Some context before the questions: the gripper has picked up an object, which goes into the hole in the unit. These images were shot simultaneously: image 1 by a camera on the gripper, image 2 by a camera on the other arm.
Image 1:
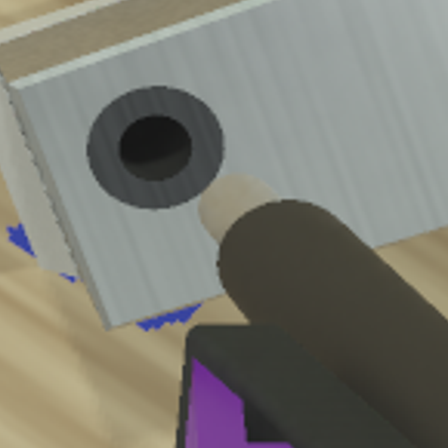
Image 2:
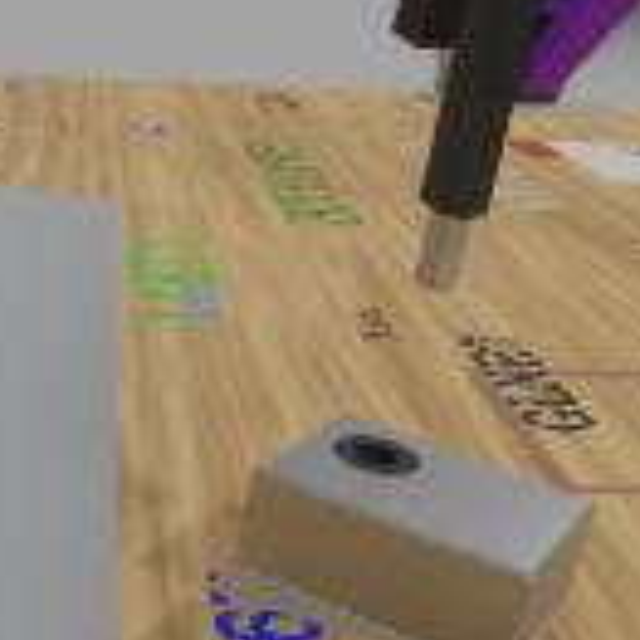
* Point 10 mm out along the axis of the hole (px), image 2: (392, 385)
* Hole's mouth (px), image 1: (155, 148)
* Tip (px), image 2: (432, 287)
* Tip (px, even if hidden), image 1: (233, 204)
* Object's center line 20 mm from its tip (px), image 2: (469, 135)
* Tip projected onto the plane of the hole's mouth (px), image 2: (394, 452)
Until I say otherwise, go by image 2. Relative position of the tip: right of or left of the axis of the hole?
Right
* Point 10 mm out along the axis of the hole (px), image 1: (183, 185)
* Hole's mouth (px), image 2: (376, 455)
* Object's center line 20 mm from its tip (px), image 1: (336, 316)
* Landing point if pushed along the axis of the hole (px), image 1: (160, 115)
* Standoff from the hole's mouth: 23.2 mm
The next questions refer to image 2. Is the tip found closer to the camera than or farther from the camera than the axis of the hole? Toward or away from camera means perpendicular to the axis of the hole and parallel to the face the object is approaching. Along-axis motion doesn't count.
Farther
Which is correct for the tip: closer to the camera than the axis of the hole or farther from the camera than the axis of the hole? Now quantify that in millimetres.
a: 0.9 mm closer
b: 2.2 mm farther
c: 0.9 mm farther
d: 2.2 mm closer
b
